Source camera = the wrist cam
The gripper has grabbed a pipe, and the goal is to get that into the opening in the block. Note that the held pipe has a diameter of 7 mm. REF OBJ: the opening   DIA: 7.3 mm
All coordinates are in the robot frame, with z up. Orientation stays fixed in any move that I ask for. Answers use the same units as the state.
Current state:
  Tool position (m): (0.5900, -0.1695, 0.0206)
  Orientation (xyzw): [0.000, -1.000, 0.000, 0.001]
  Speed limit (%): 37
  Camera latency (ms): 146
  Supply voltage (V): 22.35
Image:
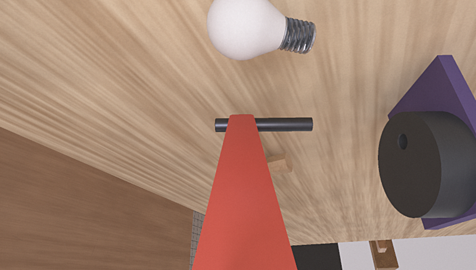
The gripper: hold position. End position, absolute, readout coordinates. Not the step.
(0.5900, -0.1695, 0.0206)
